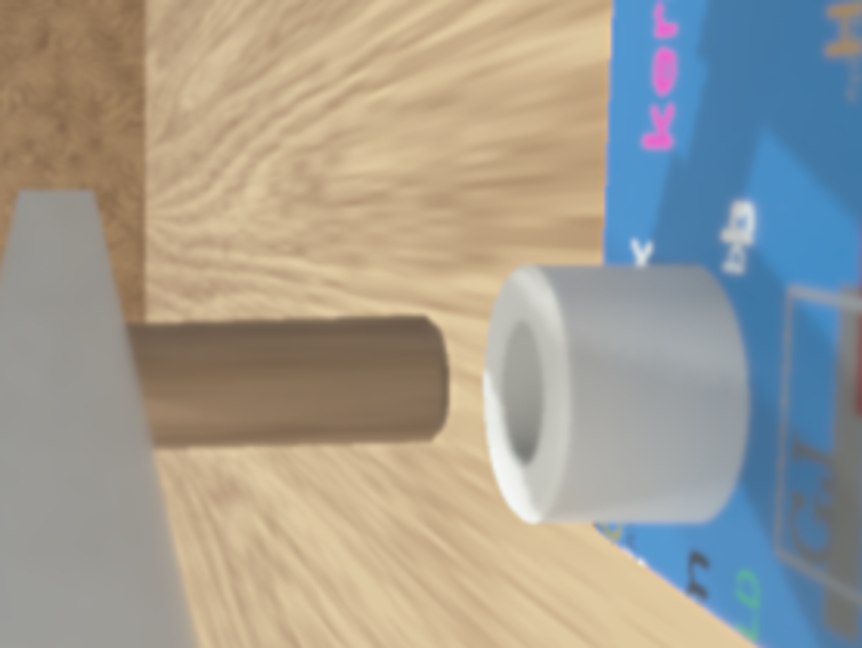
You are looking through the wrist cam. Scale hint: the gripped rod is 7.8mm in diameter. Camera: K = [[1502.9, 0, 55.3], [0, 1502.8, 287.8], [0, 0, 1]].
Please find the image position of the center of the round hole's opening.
[519, 392]

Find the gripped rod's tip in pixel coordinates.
[436, 377]

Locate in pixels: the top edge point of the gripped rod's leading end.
[434, 324]

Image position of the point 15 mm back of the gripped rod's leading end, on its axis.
[191, 384]

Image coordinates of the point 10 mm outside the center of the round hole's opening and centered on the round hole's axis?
[350, 392]

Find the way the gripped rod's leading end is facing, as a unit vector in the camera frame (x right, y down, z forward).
[1.00, -0.03, -0.02]

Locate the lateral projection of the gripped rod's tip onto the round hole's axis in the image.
[450, 392]

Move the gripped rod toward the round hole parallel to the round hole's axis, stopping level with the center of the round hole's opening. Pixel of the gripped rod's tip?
[503, 377]

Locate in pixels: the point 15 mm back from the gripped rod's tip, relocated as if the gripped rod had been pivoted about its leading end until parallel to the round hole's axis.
[192, 377]

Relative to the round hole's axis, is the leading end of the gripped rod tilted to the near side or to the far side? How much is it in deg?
Near side, 1°

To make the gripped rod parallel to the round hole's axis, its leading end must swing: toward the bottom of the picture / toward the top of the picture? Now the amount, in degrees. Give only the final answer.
Down, 2°

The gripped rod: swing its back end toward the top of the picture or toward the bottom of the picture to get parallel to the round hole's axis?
Up

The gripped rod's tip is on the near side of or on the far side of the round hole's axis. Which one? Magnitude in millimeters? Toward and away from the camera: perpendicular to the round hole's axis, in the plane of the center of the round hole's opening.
Far side, 3 mm

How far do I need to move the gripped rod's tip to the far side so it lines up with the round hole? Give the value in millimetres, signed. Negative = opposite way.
-3
